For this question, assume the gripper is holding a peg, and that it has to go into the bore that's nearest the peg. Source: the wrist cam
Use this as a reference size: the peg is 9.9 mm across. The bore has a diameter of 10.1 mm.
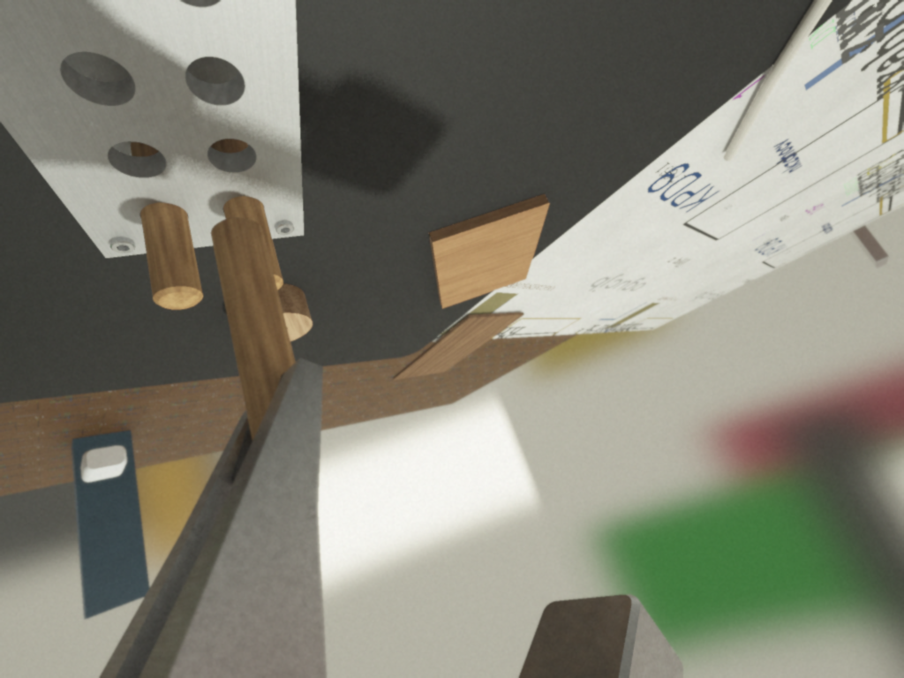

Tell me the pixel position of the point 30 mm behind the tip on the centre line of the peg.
(266, 360)
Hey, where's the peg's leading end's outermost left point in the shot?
(215, 231)
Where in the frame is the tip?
(236, 229)
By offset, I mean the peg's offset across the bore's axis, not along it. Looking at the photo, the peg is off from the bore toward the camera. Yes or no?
Yes
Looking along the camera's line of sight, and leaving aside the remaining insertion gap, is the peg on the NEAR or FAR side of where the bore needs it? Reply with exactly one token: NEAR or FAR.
NEAR
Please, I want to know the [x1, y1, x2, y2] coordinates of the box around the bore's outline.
[207, 138, 256, 172]
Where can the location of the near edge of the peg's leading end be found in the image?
(233, 217)
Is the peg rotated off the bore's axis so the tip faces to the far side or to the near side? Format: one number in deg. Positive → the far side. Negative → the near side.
-1
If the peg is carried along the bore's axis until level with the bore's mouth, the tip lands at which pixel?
(219, 152)
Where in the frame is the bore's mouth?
(232, 156)
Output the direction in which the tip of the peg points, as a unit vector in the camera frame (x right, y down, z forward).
[-0.33, -0.90, 0.29]
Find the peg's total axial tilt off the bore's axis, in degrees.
1°
